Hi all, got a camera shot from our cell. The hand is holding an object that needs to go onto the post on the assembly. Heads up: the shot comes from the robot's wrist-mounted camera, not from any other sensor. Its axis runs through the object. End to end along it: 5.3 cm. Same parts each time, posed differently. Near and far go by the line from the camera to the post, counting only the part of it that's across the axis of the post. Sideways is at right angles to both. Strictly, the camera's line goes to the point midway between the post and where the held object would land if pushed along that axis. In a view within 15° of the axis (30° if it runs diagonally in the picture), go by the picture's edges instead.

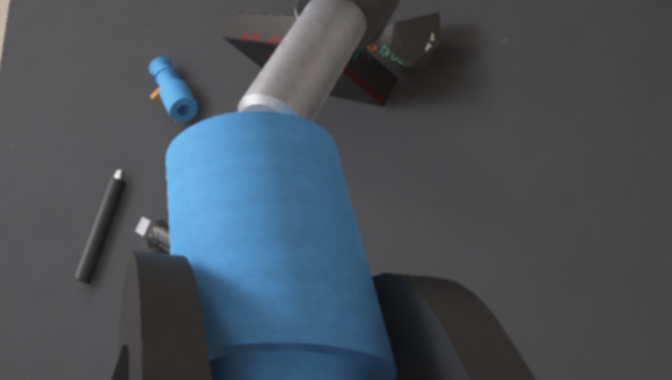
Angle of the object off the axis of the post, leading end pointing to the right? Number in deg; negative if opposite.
-33.0
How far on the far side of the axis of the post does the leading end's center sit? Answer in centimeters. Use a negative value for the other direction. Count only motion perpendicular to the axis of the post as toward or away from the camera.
0.00
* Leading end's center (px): [248, 156]

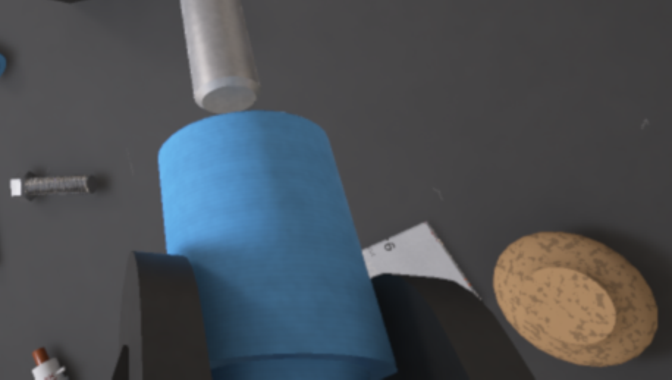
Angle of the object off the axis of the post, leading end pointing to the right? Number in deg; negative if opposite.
0.0
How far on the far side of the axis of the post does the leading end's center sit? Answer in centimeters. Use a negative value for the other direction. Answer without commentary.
-0.34
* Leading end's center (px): [240, 152]

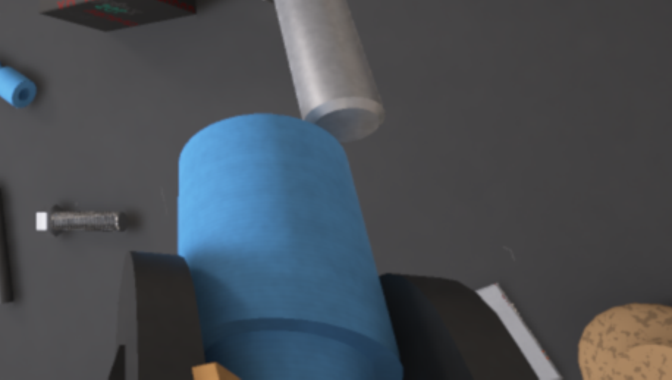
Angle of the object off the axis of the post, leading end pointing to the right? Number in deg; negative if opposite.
1.3
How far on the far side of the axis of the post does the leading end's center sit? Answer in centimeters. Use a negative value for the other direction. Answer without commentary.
0.37
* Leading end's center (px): [260, 167]

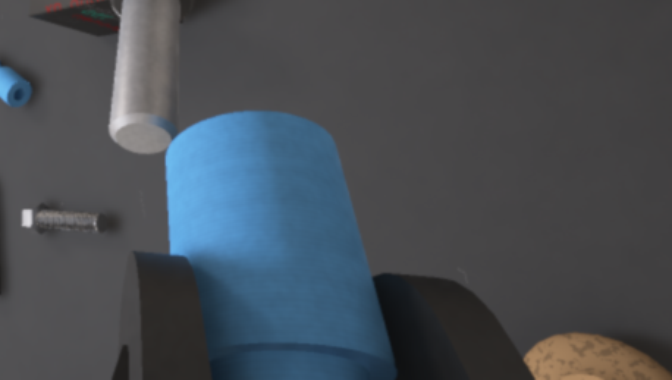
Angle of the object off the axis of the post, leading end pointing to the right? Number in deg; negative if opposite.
-3.9
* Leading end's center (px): [248, 156]

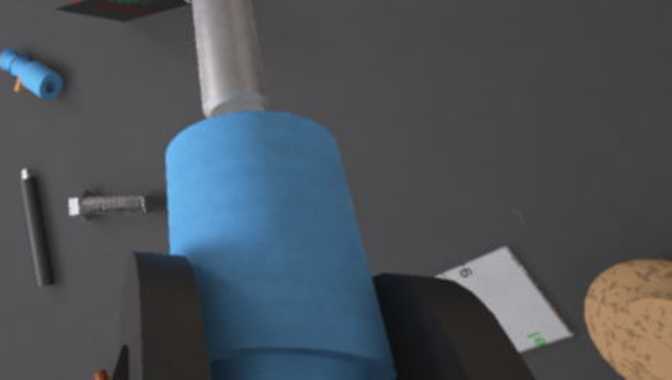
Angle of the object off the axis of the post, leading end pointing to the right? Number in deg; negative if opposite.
0.0
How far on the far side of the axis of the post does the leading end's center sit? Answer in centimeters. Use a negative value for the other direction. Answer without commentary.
-0.41
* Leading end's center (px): [248, 154]
